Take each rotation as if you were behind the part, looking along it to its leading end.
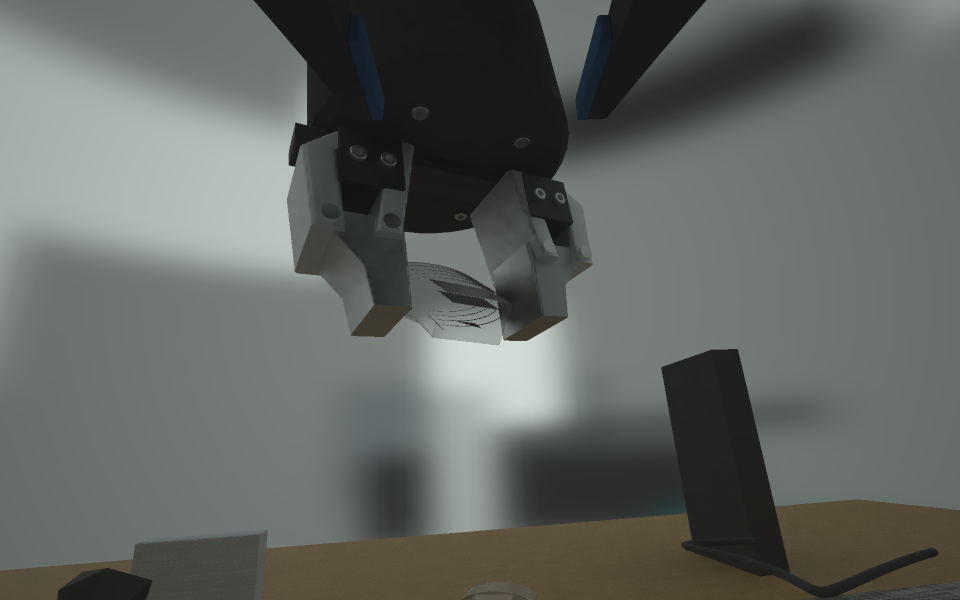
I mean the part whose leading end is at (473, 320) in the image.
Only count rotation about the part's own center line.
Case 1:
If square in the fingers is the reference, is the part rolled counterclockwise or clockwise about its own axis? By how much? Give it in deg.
Counterclockwise, 4.5°
